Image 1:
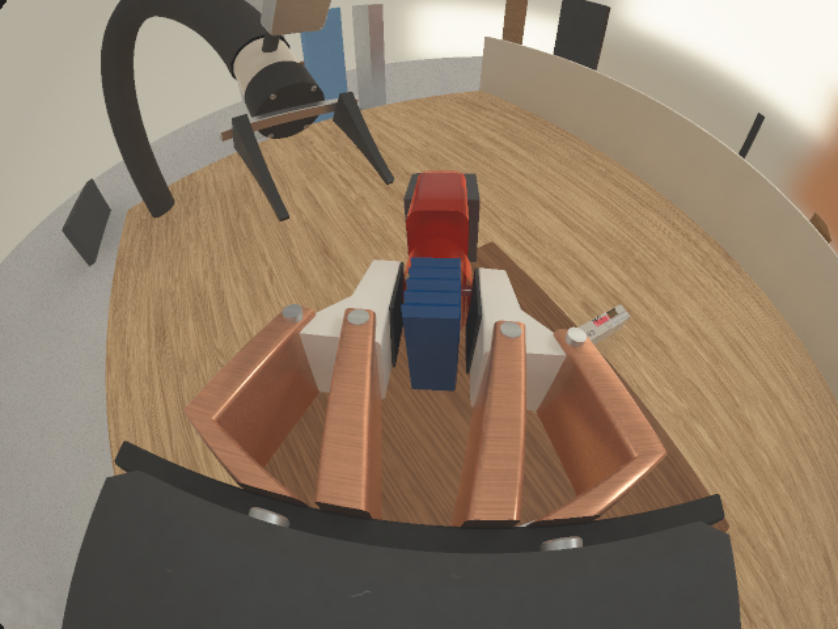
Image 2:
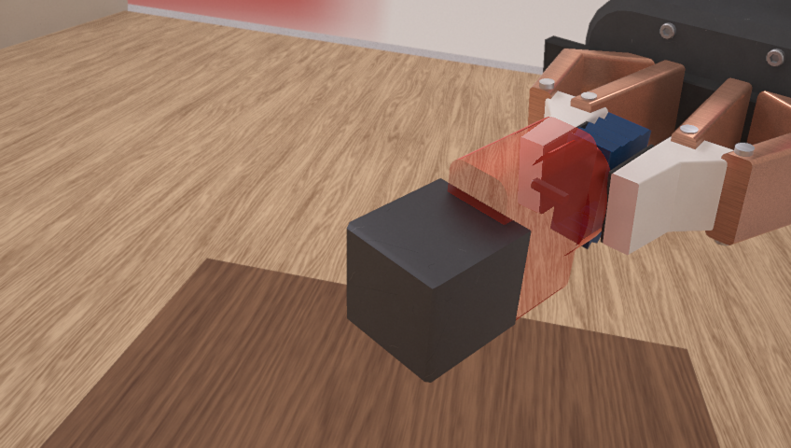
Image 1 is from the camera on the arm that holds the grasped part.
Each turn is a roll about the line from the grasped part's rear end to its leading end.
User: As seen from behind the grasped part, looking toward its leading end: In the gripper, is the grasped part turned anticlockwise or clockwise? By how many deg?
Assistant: anticlockwise, 4.3°
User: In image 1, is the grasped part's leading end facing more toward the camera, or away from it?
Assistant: away
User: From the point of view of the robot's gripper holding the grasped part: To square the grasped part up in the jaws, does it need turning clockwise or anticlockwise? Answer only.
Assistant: clockwise
